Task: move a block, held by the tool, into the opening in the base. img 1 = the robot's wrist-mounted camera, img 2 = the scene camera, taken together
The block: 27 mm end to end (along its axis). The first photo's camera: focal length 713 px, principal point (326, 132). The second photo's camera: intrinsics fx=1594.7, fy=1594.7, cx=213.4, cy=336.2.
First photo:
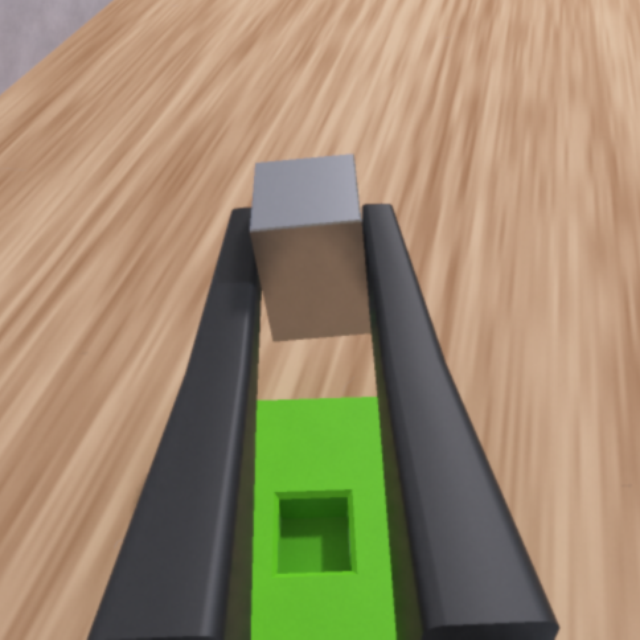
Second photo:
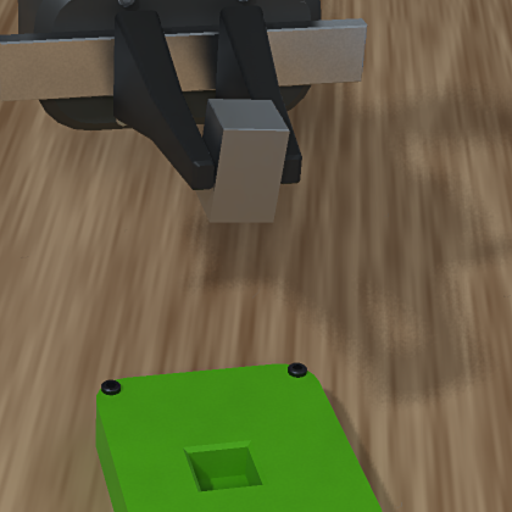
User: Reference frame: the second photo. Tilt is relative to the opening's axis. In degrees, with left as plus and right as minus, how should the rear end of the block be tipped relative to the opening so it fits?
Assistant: +5°
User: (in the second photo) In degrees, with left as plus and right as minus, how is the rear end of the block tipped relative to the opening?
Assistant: -5°
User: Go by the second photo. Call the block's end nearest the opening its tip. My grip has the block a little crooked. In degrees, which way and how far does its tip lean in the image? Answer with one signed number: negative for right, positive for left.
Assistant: 5°
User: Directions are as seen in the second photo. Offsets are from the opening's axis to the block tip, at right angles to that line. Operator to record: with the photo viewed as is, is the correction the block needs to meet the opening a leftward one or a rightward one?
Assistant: Rightward
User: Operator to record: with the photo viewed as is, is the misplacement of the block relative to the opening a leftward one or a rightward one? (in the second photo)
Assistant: Leftward
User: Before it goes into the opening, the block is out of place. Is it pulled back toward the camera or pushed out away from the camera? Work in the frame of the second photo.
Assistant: Pulled back
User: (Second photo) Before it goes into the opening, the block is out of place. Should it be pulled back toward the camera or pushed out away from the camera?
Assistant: Pushed out
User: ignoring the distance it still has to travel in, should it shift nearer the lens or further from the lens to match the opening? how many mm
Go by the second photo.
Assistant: further from the lens, 0.9 mm
